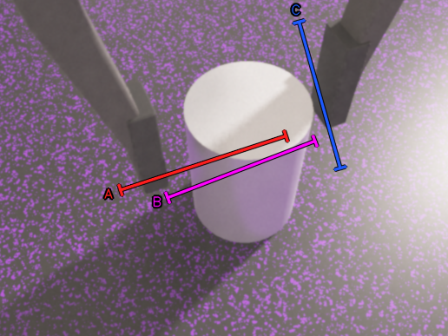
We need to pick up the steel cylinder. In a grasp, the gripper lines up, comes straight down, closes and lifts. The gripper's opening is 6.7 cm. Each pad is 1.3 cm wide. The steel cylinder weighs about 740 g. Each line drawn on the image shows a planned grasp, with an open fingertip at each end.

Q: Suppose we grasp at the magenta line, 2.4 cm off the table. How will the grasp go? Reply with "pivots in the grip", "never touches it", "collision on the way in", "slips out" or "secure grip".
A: secure grip
